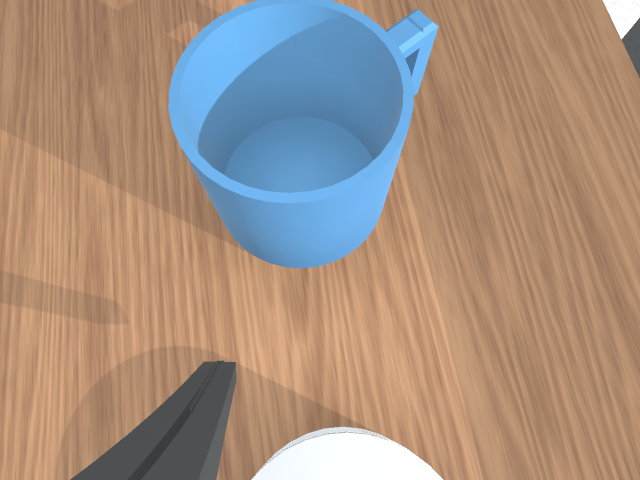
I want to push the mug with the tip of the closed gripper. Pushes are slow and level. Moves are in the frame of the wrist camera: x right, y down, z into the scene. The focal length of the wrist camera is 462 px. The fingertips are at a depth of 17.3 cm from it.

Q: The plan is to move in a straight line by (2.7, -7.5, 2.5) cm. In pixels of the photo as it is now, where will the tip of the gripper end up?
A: (295, 178)

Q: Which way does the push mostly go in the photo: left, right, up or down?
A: up

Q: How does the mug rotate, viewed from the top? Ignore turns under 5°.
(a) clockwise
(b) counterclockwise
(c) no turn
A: c
